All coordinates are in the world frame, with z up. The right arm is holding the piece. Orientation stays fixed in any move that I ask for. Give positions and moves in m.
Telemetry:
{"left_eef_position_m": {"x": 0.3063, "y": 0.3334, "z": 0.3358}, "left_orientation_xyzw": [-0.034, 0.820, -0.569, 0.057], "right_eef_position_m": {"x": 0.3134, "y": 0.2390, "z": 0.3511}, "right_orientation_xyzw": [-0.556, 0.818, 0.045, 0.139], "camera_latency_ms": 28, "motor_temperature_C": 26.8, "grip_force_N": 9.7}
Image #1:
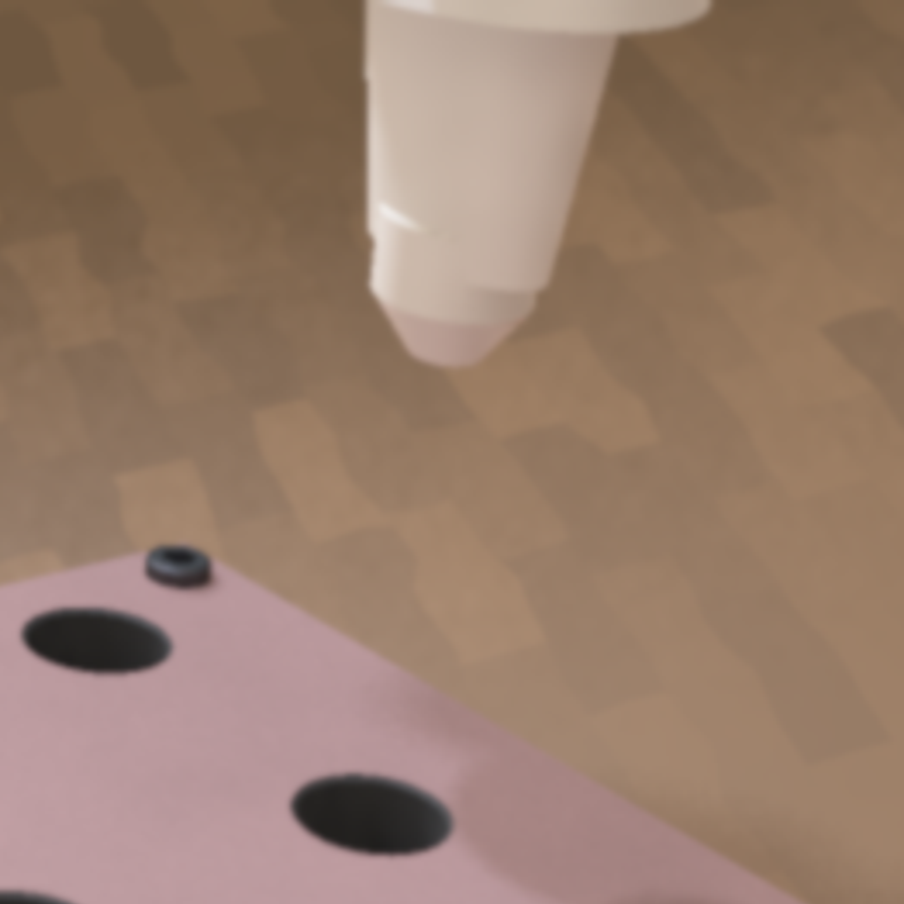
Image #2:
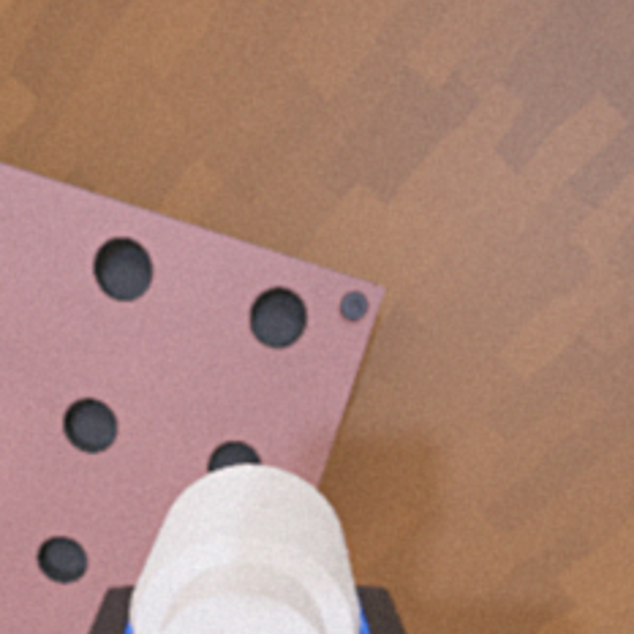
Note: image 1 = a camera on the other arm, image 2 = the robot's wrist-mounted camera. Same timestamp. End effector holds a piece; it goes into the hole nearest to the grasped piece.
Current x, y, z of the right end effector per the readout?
{"x": 0.3134, "y": 0.2390, "z": 0.3511}
